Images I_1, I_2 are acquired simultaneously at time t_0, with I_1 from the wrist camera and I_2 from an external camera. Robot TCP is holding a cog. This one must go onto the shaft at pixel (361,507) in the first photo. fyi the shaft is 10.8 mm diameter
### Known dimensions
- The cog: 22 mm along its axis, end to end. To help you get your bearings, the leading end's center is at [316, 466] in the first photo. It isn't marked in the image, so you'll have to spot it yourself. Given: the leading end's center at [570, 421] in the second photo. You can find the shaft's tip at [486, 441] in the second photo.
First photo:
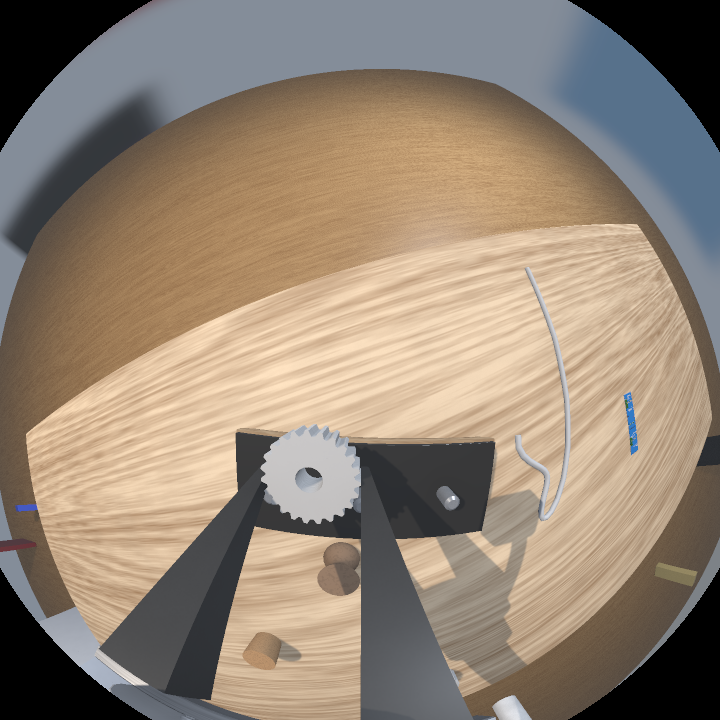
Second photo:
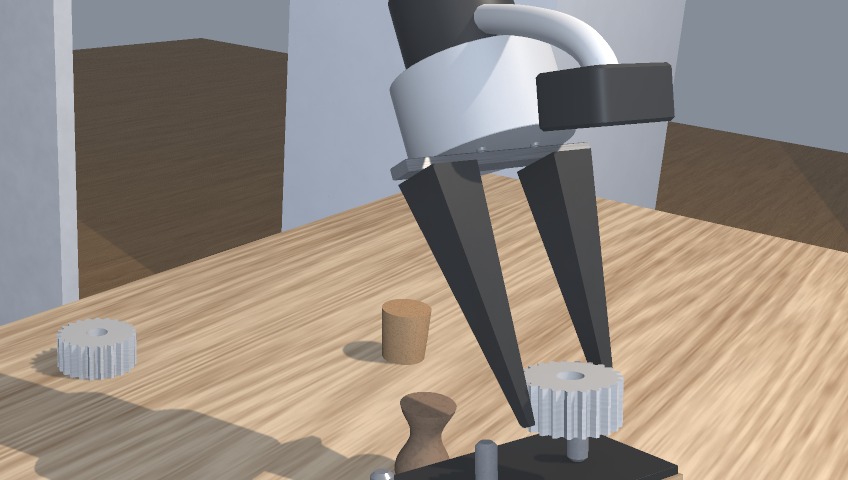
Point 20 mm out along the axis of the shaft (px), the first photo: [361, 522]
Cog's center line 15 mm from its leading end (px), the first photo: [311, 475]
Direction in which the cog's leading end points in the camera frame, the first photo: [0.00, 0.11, 0.99]
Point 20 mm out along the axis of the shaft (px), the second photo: [485, 401]
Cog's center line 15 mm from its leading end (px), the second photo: [570, 390]
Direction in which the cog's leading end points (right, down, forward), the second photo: [0.02, 0.99, 0.17]
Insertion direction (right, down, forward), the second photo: [0.02, 0.99, 0.17]
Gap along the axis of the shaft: 13.3 mm
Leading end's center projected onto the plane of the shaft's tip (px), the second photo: [569, 448]
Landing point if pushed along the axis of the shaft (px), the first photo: [320, 460]
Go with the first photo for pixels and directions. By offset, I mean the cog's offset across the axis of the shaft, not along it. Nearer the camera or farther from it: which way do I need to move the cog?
Farther from it.
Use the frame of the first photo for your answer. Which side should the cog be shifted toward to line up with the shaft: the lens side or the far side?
the far side
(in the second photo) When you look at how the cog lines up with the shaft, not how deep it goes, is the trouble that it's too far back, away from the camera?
No
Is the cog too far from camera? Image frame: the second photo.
No
